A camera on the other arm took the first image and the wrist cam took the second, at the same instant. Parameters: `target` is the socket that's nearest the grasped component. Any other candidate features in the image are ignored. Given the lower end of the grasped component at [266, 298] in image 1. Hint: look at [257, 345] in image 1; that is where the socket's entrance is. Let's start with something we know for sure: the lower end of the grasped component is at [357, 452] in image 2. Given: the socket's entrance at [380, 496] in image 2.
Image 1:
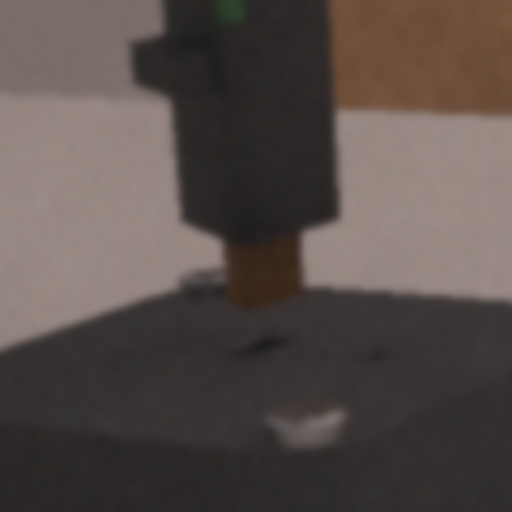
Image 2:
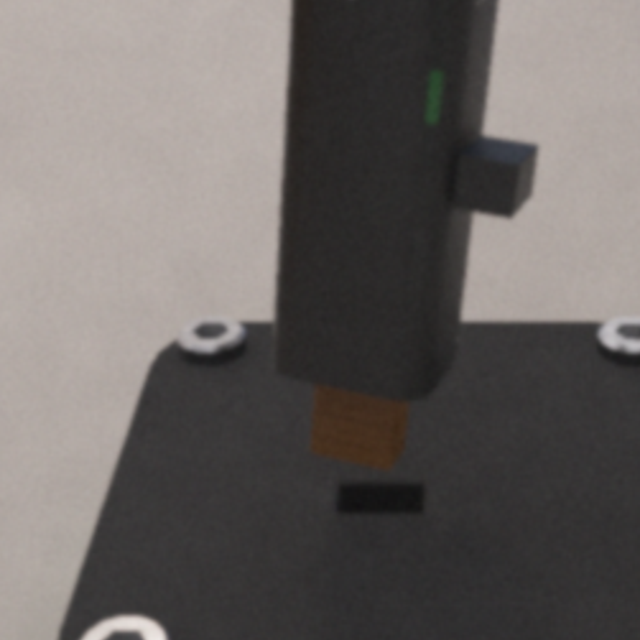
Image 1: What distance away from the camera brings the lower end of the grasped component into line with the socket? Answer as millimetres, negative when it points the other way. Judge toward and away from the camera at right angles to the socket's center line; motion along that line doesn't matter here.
-1.2

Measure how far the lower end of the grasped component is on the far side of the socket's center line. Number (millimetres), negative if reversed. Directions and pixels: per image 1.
1.2

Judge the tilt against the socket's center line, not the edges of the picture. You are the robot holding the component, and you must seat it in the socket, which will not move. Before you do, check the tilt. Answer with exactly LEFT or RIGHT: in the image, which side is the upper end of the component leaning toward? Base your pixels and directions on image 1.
RIGHT

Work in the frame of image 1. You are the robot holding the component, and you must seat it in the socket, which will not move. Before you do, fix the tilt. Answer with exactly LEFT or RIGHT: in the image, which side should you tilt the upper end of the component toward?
LEFT

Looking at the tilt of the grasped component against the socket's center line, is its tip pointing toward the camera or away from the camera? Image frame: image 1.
away

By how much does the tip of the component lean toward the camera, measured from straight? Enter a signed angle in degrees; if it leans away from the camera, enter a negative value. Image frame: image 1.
-9°

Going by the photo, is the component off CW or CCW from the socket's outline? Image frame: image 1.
It's off 16° CW.

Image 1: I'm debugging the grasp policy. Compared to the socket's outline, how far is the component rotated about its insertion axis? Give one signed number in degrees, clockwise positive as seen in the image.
16°

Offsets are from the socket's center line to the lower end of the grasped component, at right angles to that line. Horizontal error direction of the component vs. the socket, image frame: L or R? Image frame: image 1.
R

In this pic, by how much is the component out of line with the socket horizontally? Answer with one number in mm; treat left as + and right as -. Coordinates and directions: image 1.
-1.3 mm
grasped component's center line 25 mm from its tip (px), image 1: [247, 34]
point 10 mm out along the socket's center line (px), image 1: [245, 240]
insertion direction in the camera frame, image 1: [0.08, 0.93, 0.37]
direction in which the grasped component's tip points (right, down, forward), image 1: [0.02, 0.86, 0.51]
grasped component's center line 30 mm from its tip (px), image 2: [391, 71]
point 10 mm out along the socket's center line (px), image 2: [378, 391]
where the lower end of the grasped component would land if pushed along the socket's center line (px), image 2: [358, 495]
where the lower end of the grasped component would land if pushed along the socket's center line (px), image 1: [270, 341]

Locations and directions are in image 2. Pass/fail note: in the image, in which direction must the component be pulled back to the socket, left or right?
Right

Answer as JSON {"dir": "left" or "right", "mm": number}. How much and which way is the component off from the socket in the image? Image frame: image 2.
{"dir": "left", "mm": 1.8}
